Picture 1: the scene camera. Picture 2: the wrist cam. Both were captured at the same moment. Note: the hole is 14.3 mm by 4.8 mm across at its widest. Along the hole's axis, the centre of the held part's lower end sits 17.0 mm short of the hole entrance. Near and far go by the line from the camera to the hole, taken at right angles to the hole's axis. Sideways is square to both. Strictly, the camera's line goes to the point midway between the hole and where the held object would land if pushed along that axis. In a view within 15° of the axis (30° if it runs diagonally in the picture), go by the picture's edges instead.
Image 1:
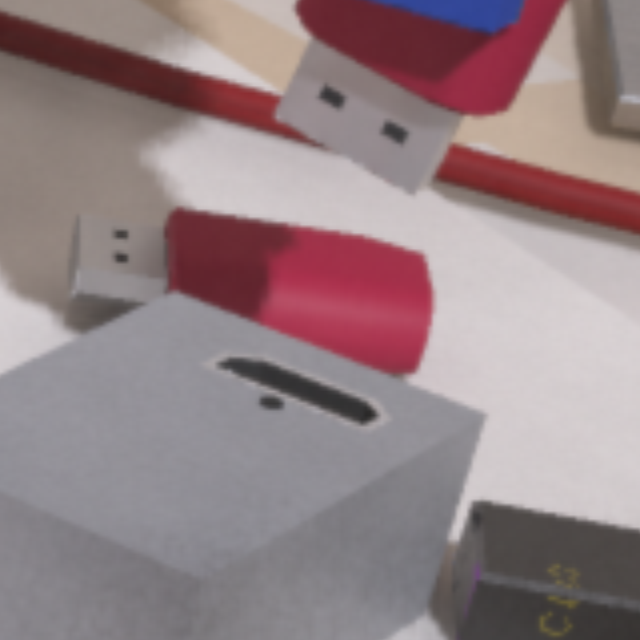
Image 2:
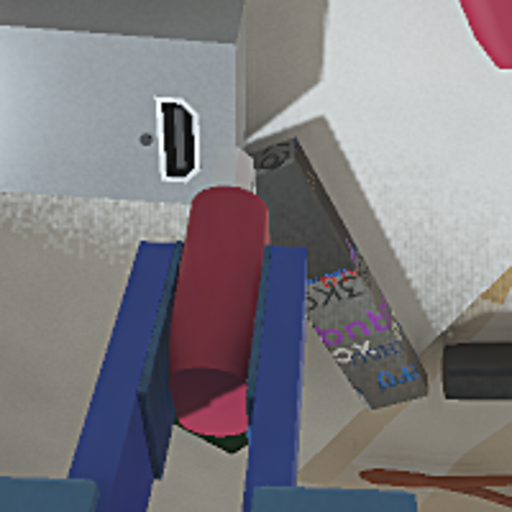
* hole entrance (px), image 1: x=301, y=388
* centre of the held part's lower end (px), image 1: x=353, y=151
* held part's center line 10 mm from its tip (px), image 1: x=404, y=49
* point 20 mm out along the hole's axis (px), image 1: x=362, y=170
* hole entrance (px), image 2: x=179, y=141
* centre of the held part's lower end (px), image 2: x=239, y=181
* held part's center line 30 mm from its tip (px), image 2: x=215, y=372
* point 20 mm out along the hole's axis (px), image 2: x=158, y=221
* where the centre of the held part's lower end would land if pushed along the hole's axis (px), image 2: x=249, y=115
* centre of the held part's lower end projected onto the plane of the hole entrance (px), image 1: x=303, y=331
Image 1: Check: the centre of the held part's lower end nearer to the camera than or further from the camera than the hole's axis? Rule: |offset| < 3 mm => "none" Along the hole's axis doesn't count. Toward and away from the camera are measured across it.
further
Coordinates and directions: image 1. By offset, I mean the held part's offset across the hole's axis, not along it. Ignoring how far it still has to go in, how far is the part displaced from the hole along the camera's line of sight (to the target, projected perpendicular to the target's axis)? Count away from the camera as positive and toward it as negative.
+12.5 mm
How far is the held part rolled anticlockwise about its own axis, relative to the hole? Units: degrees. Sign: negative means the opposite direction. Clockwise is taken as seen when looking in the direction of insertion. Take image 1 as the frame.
+3
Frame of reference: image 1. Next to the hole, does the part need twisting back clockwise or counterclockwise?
clockwise
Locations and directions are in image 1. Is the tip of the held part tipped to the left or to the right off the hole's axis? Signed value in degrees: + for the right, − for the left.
-10
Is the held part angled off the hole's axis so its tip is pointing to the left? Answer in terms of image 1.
yes
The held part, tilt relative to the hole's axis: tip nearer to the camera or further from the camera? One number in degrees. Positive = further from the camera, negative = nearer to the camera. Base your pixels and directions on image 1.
+5
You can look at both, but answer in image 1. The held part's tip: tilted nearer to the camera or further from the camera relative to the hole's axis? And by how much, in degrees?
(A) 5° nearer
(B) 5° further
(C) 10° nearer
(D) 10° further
B
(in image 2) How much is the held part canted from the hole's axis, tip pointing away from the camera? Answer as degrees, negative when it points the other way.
-11
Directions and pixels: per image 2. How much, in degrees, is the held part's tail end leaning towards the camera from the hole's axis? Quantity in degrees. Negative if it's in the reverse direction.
-11
